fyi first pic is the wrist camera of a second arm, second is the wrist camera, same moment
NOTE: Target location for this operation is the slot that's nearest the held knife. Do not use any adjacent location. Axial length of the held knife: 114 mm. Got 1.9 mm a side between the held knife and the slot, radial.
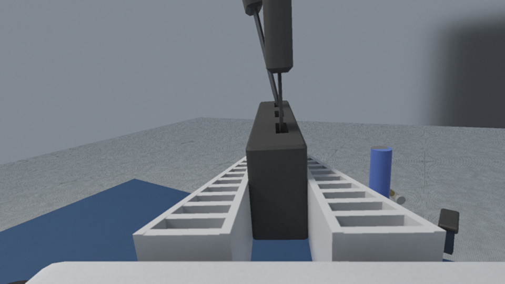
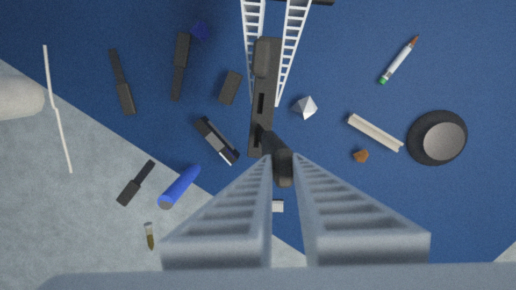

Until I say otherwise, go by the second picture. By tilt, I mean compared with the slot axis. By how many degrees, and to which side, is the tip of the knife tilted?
11° to the left
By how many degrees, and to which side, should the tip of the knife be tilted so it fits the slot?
11° to the right
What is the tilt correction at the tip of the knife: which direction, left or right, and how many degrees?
Right, 11°
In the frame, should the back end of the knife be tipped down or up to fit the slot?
up
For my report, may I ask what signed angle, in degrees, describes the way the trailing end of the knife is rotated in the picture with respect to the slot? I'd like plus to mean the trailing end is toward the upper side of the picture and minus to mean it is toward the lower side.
-2°
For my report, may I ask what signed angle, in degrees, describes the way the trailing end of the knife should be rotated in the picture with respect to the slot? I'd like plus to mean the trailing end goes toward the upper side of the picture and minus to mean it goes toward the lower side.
+2°
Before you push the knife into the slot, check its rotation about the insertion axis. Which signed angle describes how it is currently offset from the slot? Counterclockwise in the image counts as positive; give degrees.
+8°
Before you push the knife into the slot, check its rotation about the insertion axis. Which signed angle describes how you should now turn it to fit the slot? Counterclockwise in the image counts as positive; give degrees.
-8°
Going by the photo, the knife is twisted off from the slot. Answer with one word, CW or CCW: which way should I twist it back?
CW
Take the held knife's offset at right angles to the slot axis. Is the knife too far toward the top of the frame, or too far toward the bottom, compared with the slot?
Too far toward the top
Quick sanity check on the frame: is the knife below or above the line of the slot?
Above
